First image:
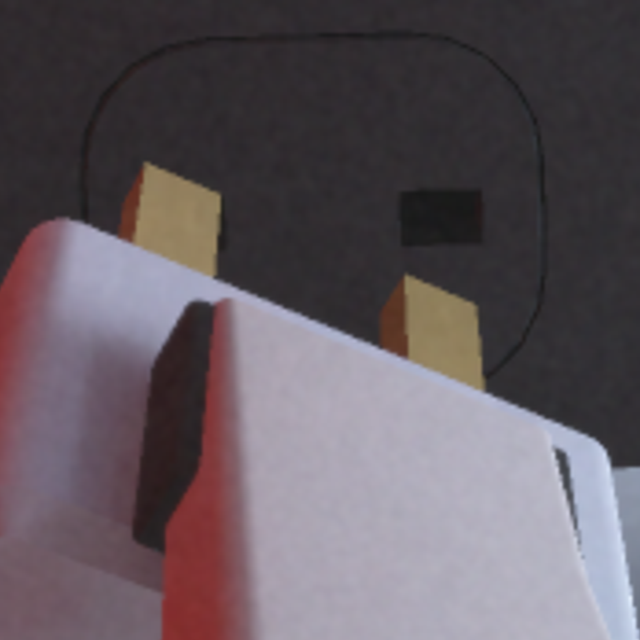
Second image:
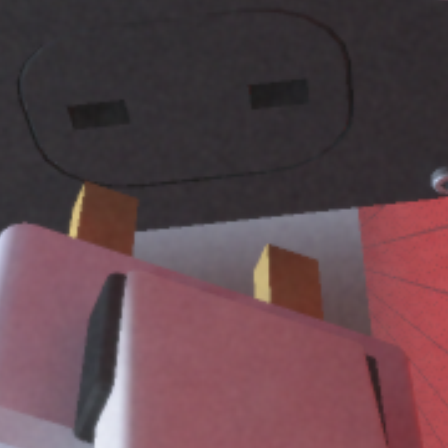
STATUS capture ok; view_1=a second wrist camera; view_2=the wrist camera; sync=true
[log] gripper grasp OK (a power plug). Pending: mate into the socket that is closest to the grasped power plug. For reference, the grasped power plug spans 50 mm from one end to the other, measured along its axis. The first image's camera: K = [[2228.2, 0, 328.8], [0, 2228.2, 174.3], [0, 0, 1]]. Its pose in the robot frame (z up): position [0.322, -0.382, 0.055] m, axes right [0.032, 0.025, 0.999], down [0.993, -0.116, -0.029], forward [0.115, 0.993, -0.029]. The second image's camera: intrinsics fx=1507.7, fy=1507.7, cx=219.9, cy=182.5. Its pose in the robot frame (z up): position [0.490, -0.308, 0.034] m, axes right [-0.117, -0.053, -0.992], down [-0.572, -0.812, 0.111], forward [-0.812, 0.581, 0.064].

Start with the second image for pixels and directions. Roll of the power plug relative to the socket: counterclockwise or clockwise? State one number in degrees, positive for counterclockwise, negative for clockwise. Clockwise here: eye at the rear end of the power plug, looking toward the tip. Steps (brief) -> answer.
Across its tip, its midline runs from (79, 192) to (311, 271)
Matched to the socket, that would run from (74, 245) to (320, 219)
So it's rolled about 29° clockwise
So: -29
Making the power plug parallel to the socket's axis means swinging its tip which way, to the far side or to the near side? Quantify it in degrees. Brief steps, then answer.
If it were straight, the power plug would be seen about 56° from end-on
It's seen about 33° from end-on
Its rear end leans 56 - 33 = 23° to the near side, so its tip points to the far side
So: 23 degrees to the near side
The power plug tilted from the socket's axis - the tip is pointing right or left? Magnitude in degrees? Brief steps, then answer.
Tip at (197, 232)
10 mm back along its center line: (195, 282)
If it were straight, that would be at (201, 308)
The difference has a component of 4.3 px left
At about 9.16 px/mm, that's 4.3 / 9.16 = 0.5 mm
Its rear end leans asin(0.5 / 10) = 3° that way, so its tip points right
So: 3 degrees right
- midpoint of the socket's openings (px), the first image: (312, 221)
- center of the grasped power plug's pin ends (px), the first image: (302, 251)
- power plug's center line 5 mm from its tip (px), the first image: (301, 287)
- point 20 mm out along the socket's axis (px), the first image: (304, 256)
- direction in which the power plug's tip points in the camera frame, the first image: [0.00, -0.51, 0.86]
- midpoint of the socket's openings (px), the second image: (188, 104)
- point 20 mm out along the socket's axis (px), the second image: (195, 242)
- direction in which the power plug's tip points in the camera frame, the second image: [0.00, -0.51, 0.86]
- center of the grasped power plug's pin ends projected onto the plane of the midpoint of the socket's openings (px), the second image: (190, 105)
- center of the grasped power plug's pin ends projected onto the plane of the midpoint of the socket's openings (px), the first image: (310, 218)
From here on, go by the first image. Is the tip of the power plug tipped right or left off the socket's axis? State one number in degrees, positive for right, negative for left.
-1
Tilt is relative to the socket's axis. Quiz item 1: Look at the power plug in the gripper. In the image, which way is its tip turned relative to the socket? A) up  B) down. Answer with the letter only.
A
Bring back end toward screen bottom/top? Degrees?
Toward screen top, 24°
